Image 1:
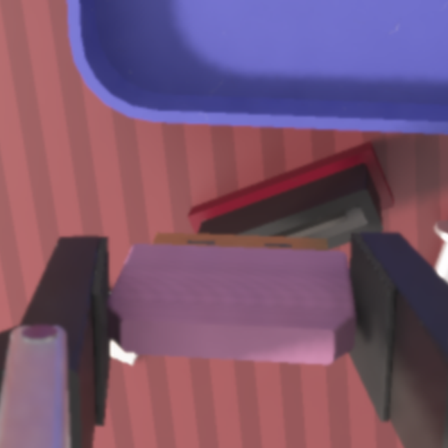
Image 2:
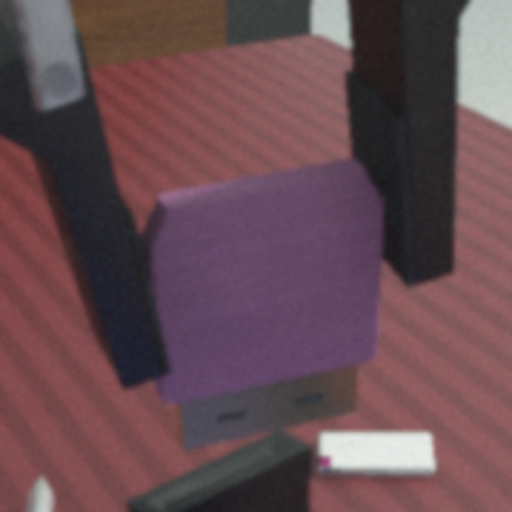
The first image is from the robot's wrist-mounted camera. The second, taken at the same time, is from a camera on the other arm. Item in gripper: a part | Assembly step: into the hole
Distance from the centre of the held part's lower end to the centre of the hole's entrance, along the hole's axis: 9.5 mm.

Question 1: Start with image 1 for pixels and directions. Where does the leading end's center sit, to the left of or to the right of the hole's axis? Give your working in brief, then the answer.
Leading end at [240, 244], hole at [284, 241]
Gap along the axis ≈ 9.5 mm
Pushed straight in, it lands at [245, 226]
Its miss has a component of 41.2 px to the left
Scale that way ≈ 4.79 px/mm
Offset = 41.2 / 4.79 = 8.6 mm
=> left
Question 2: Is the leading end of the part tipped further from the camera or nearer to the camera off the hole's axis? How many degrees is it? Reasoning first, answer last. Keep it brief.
If it were straight, the part would be seen about 24° from end-on
It's seen about 21° from end-on
Its back end leans 24 - 21 = 3° nearer to the camera, so its leading end points further from the camera
=> further, 3°
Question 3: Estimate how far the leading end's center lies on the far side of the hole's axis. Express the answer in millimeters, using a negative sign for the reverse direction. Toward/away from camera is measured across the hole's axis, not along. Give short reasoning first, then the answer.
Image 1: leading end at [240, 244], hole at [284, 241]
Image 2: leading end at [267, 427], hole at [221, 472]
Let g be the gap along the axis, d the offset away from image 1's camera, and s the offset to the right in image 1
s ≈ -8.6 mm
In image 1 it looks 1.9 mm out along the axis: 0.4 g + 0.91 d + 0.05 s = 1.9
In image 2 it looks 8.0 mm out along the axis: 0.87 g + 0.48 d - 0.07 s = 8.0
Solving: g = 9.4 mm, d = -1.6 mm
=> -1.6
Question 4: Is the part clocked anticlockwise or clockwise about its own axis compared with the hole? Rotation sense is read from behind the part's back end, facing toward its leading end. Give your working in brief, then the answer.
Across its leading end, its midline runs from [156, 241] to [326, 247]
Matched to the hole, that would run from [164, 273] to [320, 214]
So it's rolled about 24° clockwise
=> clockwise
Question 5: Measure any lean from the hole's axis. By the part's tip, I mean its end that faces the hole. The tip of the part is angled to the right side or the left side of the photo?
It is angled to the left side.
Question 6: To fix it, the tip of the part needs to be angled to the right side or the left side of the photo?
It needs to be angled to the right side.
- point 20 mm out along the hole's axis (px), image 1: [278, 283]
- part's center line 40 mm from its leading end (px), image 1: [227, 330]
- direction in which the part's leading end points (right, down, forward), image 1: [0.13, -0.30, 0.94]
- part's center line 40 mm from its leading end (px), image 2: [262, 209]
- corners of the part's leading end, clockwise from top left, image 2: [177, 441], [348, 402], [356, 413], [183, 452]
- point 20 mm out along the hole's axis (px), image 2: [219, 373]
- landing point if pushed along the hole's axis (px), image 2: [267, 472]
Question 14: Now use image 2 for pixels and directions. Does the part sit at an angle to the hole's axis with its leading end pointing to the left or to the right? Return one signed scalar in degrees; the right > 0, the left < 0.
1
